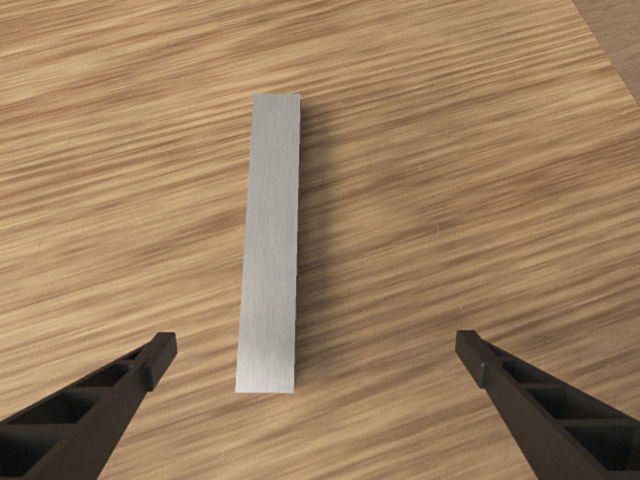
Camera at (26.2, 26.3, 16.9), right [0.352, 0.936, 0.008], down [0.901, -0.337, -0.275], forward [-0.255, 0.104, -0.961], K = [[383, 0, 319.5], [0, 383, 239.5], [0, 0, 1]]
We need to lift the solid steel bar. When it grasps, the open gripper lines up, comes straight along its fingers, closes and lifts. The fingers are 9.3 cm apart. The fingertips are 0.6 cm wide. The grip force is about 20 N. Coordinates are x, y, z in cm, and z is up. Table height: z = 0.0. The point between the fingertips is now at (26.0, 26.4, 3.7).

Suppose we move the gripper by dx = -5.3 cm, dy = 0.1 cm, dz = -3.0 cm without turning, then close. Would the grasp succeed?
Yes

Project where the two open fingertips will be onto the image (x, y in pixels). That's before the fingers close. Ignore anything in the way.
(171, 228) and (380, 227)

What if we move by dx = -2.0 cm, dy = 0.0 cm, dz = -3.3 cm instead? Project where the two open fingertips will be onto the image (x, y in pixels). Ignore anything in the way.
(191, 298) and (407, 297)

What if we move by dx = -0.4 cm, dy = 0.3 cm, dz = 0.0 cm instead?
(181, 329) and (457, 327)
